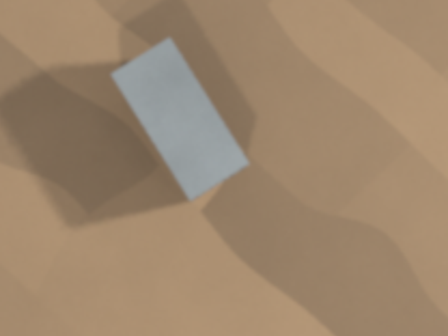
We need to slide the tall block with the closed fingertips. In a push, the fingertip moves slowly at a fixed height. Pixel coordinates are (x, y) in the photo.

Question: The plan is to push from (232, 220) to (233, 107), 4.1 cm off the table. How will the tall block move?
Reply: It slides, and turns counterclockwise by about 30° (seen from above).
